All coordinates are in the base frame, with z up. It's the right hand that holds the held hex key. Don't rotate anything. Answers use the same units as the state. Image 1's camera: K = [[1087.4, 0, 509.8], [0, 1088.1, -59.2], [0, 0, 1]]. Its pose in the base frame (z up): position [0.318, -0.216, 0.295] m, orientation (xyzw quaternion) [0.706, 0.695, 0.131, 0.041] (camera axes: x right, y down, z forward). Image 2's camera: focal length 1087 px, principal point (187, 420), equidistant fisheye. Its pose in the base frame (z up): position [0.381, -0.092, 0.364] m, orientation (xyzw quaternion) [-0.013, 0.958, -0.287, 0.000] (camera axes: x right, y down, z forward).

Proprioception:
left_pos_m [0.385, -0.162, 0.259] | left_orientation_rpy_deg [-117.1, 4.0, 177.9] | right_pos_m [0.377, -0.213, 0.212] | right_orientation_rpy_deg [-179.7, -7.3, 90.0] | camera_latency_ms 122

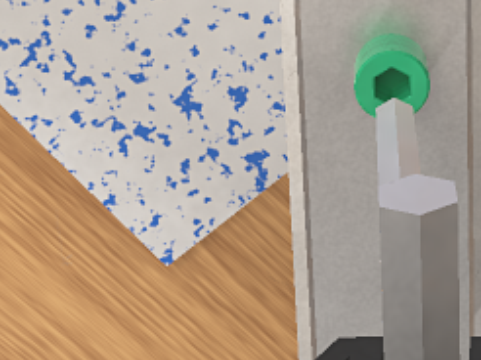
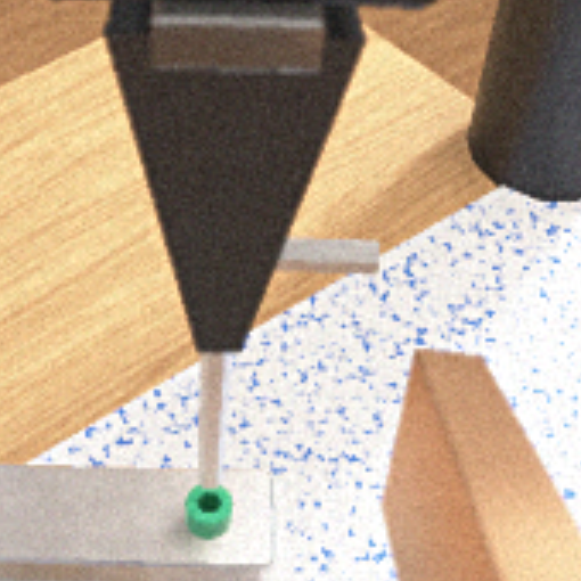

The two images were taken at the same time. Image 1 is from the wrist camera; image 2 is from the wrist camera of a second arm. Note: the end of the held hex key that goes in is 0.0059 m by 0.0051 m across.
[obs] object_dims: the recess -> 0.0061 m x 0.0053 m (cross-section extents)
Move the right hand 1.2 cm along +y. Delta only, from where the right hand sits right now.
[0.000, 0.012, 0.000]
